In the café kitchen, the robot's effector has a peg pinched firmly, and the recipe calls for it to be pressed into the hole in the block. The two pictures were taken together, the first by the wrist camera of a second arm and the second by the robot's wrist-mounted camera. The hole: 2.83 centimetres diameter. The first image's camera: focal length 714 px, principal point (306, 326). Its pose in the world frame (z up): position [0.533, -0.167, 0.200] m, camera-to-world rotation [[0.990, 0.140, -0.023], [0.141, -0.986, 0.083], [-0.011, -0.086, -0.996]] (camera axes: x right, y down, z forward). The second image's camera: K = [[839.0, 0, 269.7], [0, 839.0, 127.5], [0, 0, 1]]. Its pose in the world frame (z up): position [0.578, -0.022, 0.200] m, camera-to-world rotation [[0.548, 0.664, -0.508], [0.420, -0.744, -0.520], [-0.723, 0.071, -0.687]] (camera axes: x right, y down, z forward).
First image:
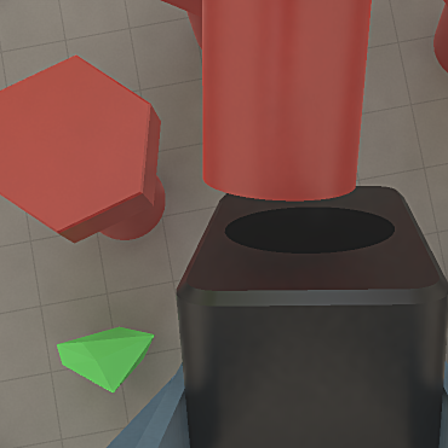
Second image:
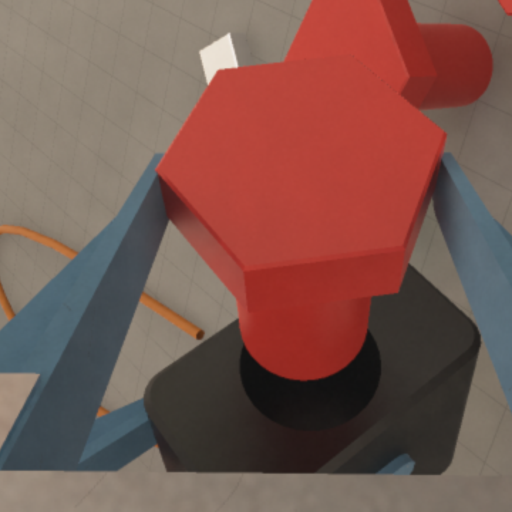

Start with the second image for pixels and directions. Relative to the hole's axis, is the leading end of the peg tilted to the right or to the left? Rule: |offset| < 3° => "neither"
neither

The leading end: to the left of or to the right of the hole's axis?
Left

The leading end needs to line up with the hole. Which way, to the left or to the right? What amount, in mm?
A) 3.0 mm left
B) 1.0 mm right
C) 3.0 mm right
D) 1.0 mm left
B

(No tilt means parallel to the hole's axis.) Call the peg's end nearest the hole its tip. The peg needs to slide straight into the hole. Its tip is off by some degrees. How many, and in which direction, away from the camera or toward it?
4 degrees, away from the camera.

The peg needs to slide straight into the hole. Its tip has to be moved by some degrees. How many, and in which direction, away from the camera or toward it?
4 degrees, toward the camera.

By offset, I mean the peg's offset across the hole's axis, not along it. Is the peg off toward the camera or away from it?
away

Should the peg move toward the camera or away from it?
toward
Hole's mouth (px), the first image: (309, 227)
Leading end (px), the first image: (279, 180)
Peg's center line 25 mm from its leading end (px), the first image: (286, 17)
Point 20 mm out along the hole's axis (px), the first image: (308, 103)
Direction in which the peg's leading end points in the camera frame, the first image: [-0.06, 0.90, 0.42]
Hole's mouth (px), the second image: (310, 362)
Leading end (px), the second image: (303, 319)
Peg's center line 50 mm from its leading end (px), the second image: (302, 163)
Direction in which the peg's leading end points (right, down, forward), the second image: [0.03, 0.65, 0.76]
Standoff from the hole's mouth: 7.5 mm
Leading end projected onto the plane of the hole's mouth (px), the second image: (304, 338)
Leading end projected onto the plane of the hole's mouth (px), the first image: (281, 224)

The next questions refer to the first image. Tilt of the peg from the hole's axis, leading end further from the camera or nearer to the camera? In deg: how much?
Further, 2°

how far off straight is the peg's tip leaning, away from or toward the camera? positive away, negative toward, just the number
+2°
